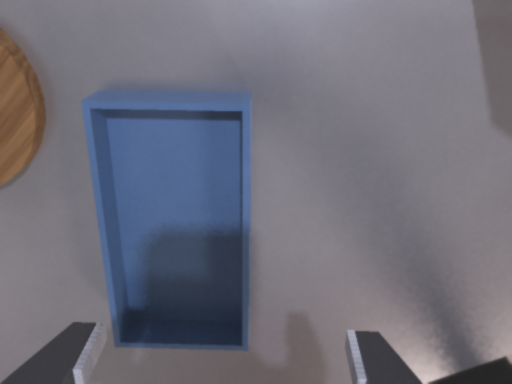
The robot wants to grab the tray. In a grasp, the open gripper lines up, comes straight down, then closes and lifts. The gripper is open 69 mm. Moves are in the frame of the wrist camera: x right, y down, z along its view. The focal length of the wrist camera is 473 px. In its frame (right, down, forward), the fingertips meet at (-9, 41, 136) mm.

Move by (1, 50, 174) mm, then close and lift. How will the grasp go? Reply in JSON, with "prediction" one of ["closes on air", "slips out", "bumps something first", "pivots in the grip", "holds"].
{"prediction": "holds"}
